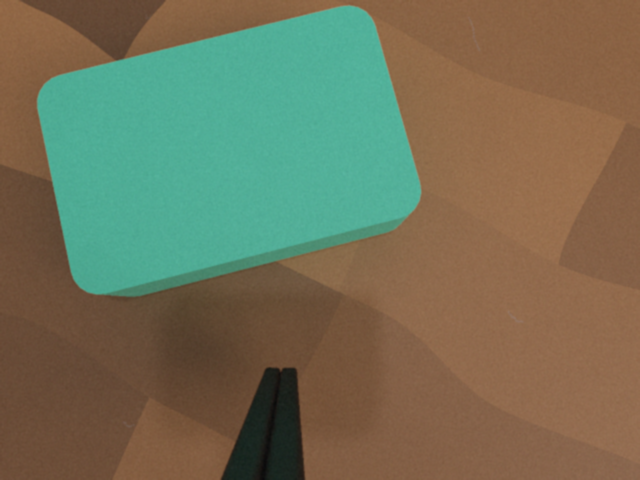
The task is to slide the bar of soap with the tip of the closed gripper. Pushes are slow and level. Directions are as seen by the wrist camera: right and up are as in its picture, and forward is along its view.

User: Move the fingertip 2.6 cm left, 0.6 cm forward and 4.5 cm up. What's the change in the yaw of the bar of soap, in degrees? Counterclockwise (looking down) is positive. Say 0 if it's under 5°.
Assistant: -20
